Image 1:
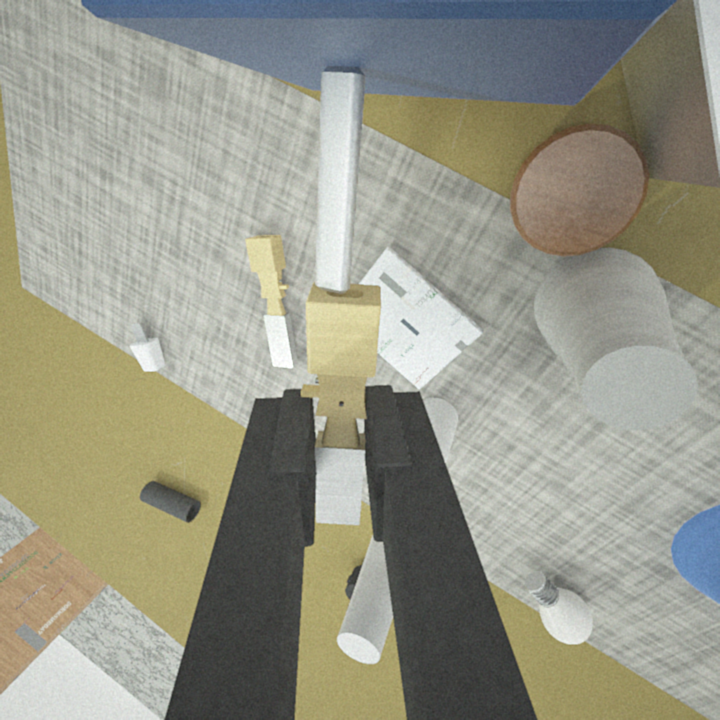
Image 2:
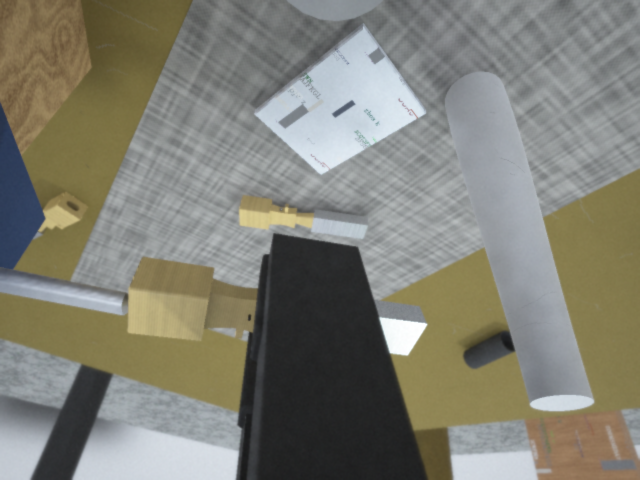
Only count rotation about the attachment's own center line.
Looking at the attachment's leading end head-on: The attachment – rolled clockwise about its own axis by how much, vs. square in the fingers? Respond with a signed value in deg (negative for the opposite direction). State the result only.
+6
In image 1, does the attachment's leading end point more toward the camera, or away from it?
toward
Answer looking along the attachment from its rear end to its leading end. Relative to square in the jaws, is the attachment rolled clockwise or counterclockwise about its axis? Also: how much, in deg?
6 degrees counterclockwise
